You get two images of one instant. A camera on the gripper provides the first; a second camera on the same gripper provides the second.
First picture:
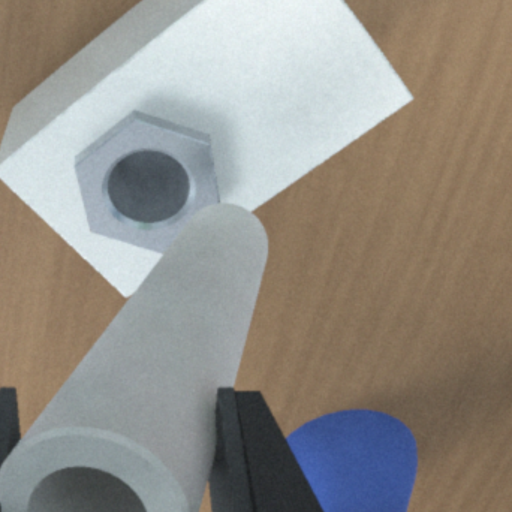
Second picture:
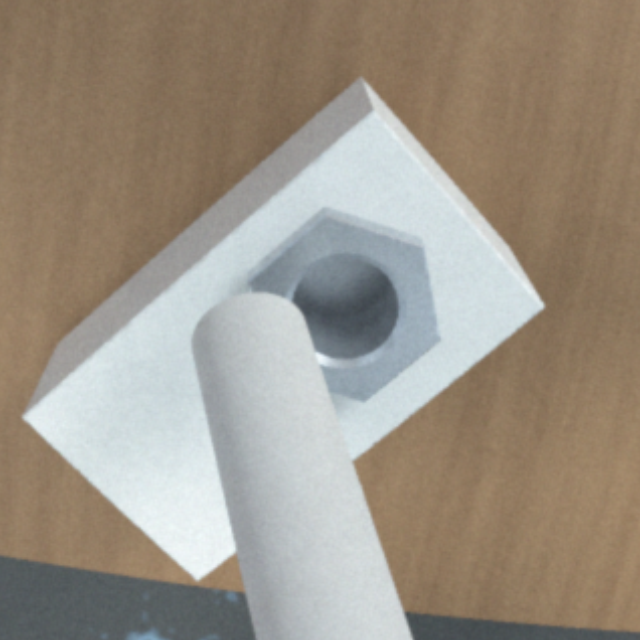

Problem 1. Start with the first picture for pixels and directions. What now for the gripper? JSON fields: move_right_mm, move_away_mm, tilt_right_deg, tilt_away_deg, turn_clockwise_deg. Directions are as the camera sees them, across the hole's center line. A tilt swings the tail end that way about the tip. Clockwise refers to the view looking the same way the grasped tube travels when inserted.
{"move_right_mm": -16.8, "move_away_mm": -4.6, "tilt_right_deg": 9, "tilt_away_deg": 21, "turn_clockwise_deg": 0}

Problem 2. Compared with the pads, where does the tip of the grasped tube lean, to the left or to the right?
Right
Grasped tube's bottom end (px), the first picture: x=224, y=246
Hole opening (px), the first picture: x=148, y=190
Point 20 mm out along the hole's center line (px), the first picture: x=149, y=232
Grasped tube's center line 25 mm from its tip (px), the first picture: x=211, y=272
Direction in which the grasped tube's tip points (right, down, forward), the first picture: [0.22, -0.27, 0.94]
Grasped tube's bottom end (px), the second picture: x=249, y=338
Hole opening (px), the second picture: x=345, y=311
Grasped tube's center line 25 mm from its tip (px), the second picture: x=277, y=442
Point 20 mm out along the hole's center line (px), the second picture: x=350, y=351
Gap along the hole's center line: 20.7 mm
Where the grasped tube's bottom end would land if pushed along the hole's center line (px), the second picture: x=252, y=298
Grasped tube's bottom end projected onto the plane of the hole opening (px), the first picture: x=218, y=201
